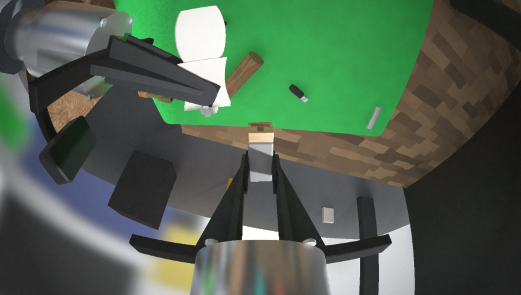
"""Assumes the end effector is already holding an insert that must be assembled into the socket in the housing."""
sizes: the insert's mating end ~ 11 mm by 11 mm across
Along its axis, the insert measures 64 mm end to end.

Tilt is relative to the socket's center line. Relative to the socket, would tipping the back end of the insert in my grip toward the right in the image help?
Yes
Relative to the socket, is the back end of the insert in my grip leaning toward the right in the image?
No
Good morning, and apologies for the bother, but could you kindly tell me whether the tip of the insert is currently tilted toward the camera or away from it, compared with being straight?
Toward
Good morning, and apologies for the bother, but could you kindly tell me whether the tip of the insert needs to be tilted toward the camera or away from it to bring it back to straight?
Away
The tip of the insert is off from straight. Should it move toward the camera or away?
away
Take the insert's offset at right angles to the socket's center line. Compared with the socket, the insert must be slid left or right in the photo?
Right
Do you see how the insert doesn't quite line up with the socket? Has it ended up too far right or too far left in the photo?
It's ended up too far left.
